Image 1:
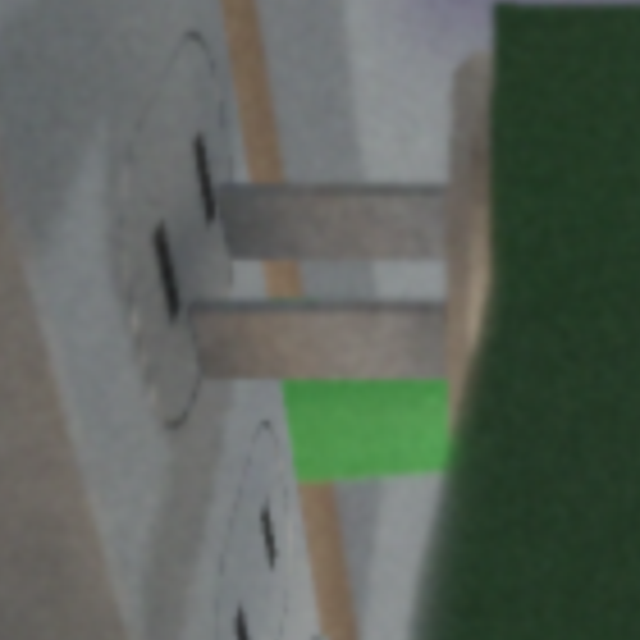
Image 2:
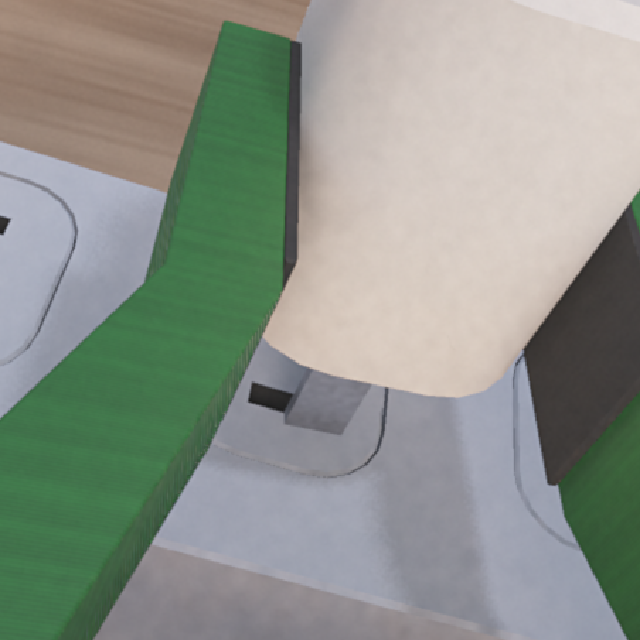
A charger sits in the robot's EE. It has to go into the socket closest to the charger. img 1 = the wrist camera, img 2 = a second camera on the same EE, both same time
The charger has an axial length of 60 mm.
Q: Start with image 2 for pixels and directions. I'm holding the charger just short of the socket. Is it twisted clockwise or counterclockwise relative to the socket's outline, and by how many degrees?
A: Counterclockwise, 7 degrees.
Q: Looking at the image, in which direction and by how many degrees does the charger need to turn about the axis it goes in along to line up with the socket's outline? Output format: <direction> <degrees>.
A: clockwise 7
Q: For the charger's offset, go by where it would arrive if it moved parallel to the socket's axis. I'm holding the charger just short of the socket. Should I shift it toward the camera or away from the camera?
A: I should shift it away from the camera.
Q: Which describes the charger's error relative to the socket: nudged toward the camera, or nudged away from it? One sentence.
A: It's nudged toward the camera.
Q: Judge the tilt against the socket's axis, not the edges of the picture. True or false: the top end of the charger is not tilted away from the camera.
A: False
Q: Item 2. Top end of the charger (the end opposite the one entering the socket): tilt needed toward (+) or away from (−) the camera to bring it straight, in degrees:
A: 2°
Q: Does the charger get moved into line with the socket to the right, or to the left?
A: left
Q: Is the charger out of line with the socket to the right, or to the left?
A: right
